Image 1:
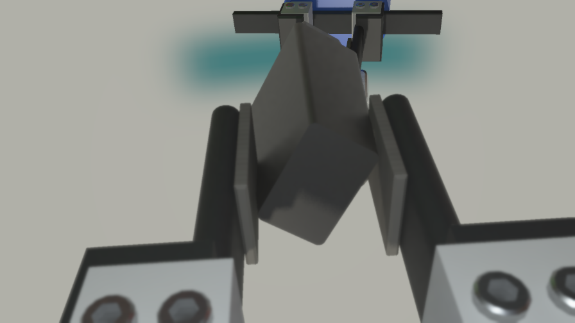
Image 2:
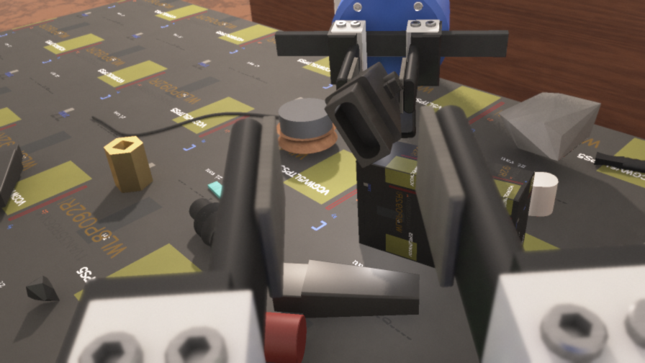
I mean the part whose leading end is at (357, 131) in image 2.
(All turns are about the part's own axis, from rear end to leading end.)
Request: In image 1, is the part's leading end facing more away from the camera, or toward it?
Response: Away
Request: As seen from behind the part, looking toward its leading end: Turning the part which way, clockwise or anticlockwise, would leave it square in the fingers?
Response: Anticlockwise
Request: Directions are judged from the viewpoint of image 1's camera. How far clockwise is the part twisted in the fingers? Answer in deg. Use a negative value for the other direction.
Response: +32
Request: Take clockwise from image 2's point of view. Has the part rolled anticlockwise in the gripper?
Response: Yes
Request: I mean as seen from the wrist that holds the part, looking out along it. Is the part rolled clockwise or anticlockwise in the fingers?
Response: Clockwise
